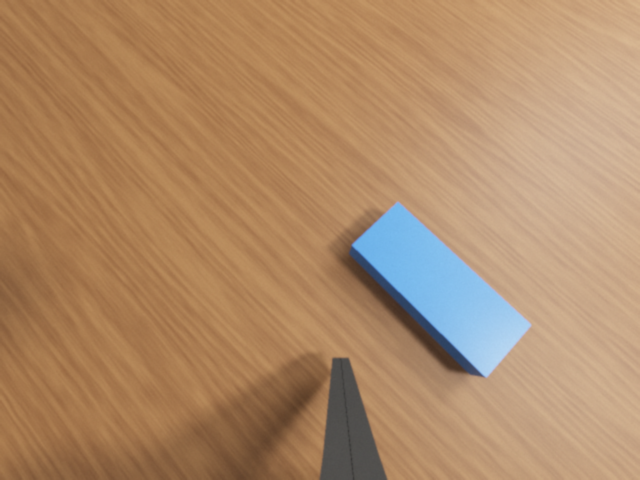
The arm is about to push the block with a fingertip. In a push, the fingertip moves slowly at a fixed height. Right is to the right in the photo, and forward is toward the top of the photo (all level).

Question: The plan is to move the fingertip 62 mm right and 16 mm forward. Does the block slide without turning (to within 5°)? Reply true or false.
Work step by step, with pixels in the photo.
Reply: The push goes from [340, 366] to [491, 325].
In the photo, it goes mostly right.
The center of mass is at [433, 286].
The push's line passes below the center of mass.
Pushing right, below the center of mass, turns it counterclockwise.
Answer: false
